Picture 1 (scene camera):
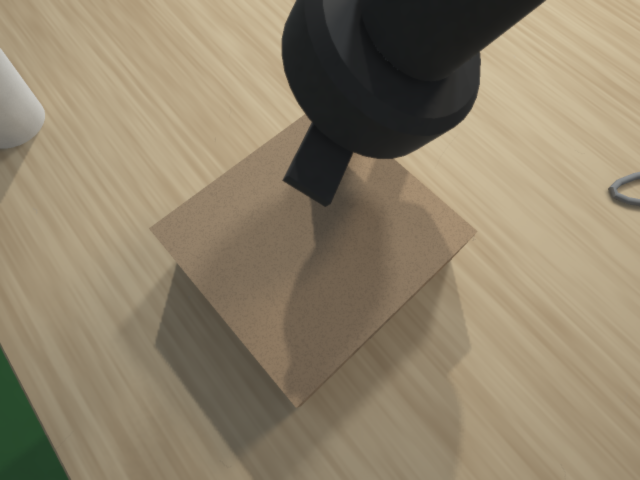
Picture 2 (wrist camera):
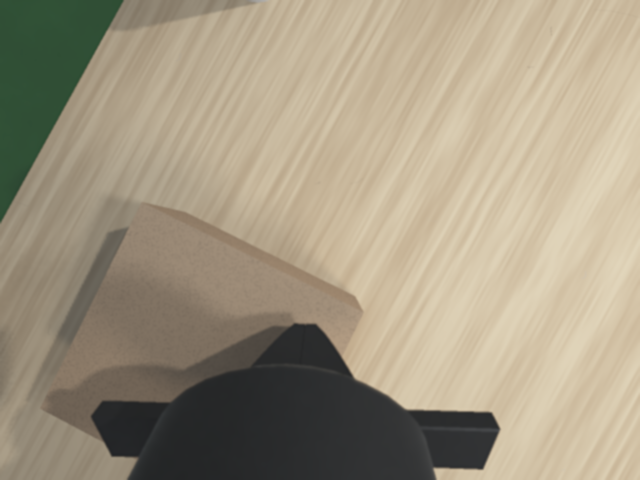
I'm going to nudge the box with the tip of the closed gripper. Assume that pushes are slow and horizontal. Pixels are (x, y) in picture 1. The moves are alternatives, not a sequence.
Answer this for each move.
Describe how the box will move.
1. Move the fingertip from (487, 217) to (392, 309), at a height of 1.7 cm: It slides, and turns clockwise by about 30° (seen from above).
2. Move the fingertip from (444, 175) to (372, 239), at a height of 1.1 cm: It slides, and turns clockwise by about 20° (seen from above).
